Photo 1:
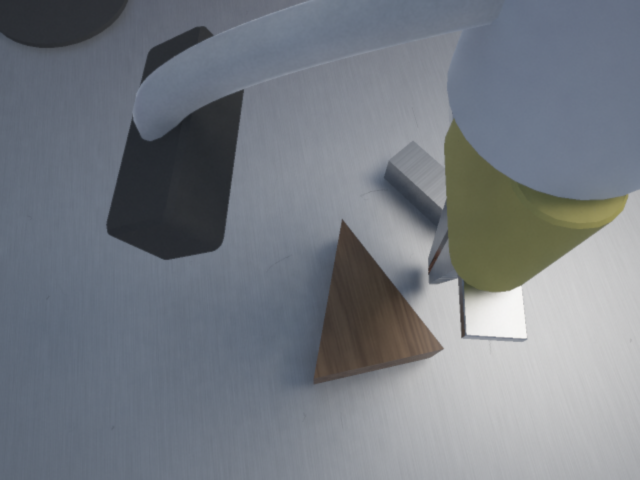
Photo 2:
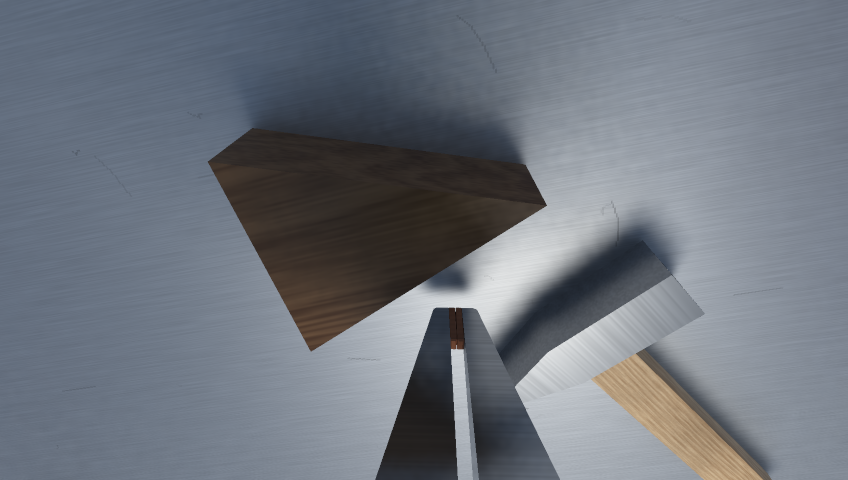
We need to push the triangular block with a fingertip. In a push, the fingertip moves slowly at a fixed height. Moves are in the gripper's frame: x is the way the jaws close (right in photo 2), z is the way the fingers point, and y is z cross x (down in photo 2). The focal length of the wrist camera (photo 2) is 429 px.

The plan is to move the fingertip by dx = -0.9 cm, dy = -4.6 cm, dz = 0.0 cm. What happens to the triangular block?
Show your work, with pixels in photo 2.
The push goes from (454, 311) to (433, 198).
In photo 2, it goes mostly up.
The center of mass is at (361, 223). Projected to the push's height, it's at (364, 213).
The push's line passes right of the center of mass.
Pushing up, right of the center of mass, turns it counterclockwise.
Answer: It slides, and turns counterclockwise by about 30° (seen from above).

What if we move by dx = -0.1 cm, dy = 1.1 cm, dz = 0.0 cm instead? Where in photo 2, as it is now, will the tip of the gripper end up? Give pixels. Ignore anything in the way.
(451, 333)
